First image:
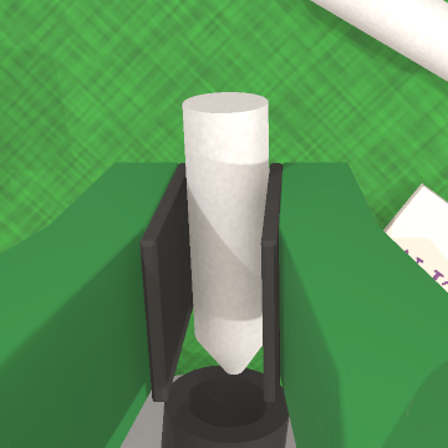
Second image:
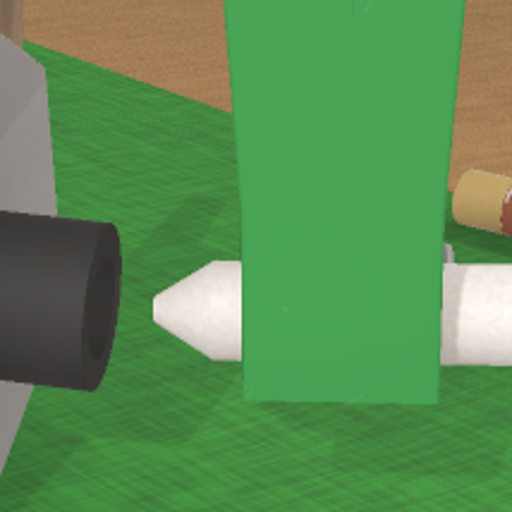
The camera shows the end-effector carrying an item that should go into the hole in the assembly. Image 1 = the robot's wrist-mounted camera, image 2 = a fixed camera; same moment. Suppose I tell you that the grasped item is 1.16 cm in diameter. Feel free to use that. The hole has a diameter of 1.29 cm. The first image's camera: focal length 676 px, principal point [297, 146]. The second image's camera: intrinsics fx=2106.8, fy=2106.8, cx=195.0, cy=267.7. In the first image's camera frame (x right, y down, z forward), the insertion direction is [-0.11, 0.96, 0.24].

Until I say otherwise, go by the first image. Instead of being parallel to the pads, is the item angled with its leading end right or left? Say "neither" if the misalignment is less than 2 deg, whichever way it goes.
neither
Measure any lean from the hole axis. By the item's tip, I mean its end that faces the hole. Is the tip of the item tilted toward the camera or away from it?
away
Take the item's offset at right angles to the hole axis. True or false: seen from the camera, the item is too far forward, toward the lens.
True
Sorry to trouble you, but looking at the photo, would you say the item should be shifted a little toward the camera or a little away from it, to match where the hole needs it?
away
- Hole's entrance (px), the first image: [228, 400]
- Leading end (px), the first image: [234, 368]
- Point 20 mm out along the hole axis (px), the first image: [239, 285]
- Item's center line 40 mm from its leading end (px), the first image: [226, 120]
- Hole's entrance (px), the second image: [102, 307]
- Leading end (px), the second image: [154, 309]
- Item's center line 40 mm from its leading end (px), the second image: [502, 315]
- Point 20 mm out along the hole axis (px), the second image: [271, 327]
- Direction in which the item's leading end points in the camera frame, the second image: [-1.00, -0.02, 0.08]
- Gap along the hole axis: 6.3 mm
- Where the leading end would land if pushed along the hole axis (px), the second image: [101, 302]
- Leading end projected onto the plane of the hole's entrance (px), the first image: [231, 404]
